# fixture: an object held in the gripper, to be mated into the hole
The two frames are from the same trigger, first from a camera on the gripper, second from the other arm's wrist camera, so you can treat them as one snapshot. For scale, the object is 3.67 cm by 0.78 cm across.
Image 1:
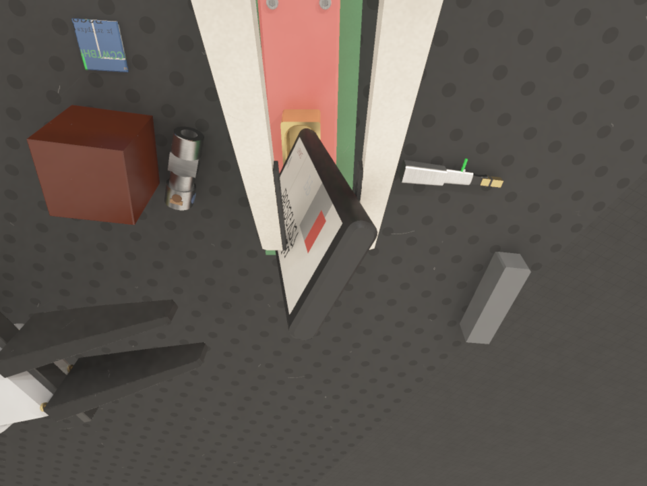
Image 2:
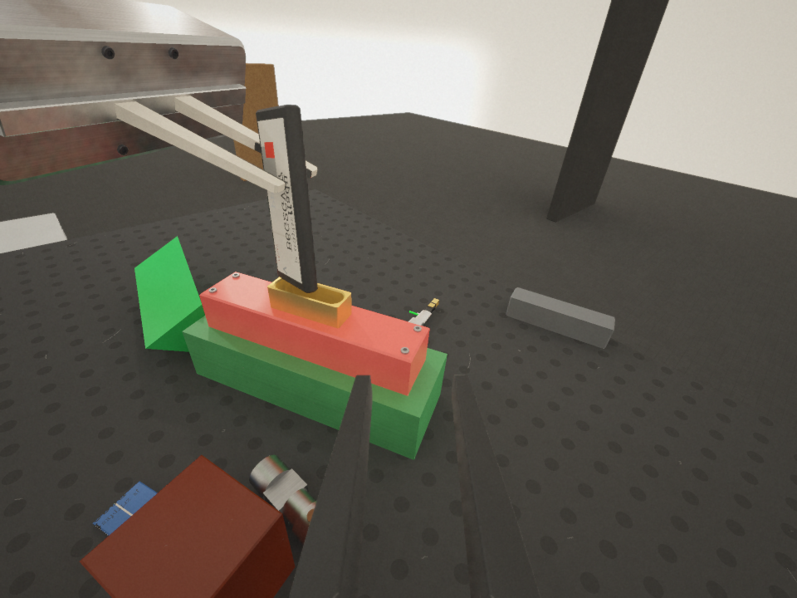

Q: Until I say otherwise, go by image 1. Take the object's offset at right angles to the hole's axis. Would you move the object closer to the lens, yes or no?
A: No
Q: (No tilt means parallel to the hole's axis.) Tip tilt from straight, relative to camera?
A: 9.0° away from the camera.
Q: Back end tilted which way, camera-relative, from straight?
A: Toward the camera.
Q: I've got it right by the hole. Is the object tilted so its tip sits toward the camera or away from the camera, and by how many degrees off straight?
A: Tip away from the camera, 9.0°
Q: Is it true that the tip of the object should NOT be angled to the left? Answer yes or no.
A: yes
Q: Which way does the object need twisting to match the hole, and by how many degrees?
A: Counterclockwise, 28.6°
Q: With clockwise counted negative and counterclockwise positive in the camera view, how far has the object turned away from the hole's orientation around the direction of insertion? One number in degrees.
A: -28.6°
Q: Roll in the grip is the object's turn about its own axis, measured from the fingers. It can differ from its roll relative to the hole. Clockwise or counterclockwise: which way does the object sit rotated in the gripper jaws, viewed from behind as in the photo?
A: Clockwise
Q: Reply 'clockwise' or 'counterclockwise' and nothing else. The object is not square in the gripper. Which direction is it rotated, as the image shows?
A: clockwise
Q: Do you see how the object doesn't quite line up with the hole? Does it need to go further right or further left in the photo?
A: It needs to go further right.
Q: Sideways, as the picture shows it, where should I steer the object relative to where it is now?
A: Further right
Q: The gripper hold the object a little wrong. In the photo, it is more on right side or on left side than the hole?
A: Left side
